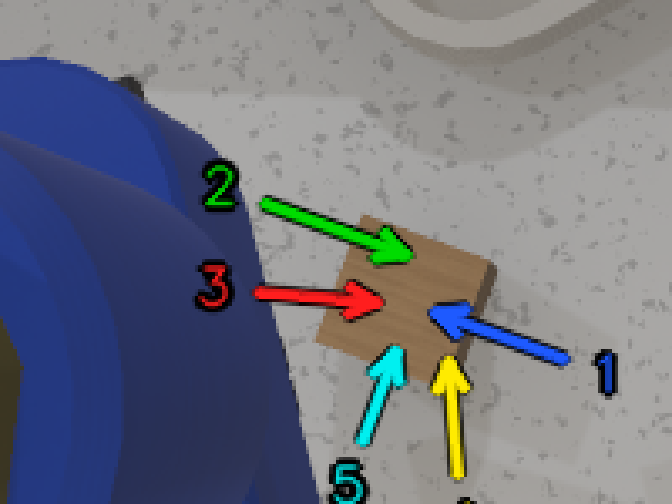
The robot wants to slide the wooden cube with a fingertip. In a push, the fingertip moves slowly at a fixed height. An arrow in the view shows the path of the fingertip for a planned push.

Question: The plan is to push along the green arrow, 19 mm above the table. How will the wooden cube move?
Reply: It slides, and turns clockwise by about 25° (seen from above).
